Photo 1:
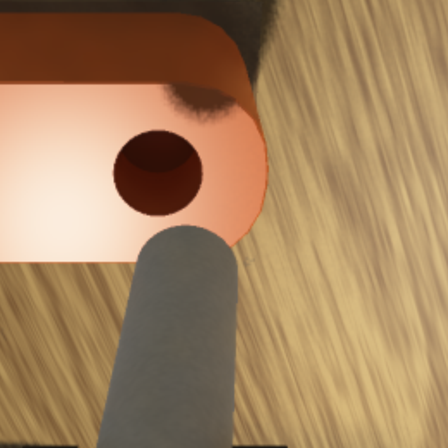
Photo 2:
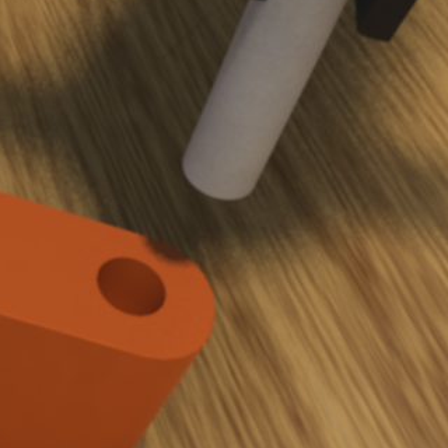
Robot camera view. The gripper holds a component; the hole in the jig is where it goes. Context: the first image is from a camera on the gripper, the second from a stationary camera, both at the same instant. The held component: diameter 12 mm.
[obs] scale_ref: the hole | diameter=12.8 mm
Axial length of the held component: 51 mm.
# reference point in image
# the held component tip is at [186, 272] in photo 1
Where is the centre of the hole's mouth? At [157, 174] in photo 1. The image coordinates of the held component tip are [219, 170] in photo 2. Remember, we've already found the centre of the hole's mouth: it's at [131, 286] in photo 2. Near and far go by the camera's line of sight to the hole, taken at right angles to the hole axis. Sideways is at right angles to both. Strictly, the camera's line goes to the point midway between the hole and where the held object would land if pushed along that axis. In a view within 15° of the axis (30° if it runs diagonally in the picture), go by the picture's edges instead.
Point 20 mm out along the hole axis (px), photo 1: [158, 232]
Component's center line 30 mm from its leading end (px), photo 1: [168, 423]
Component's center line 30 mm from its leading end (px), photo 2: [286, 24]
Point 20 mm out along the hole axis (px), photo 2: [172, 213]
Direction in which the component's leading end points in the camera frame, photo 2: [-0.20, 0.63, 0.75]
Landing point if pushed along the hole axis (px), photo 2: [149, 290]
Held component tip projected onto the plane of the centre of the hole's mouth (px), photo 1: [180, 173]
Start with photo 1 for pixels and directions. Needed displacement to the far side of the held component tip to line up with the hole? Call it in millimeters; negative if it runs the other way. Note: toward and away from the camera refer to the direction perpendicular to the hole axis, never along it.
0
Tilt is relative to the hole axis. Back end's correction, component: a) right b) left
a
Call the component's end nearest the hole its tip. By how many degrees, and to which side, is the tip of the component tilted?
5° to the right
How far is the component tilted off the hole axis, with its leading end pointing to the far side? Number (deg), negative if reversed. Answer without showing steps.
-1
